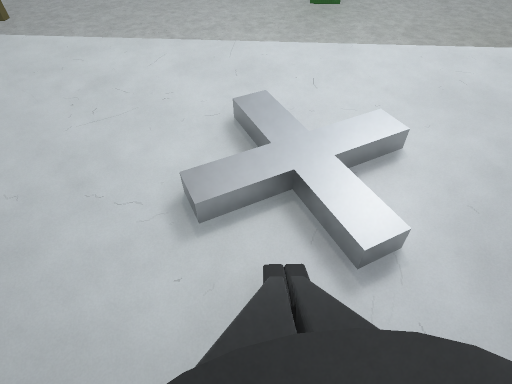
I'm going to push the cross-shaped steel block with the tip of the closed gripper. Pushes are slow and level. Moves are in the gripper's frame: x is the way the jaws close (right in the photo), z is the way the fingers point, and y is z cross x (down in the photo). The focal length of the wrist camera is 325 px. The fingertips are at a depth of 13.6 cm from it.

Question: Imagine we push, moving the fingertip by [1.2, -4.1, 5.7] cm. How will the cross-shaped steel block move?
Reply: It slides along with almost no turn.

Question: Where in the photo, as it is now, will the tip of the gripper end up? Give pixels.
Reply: [297, 164]

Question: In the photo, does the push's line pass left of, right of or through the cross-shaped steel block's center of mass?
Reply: Through it
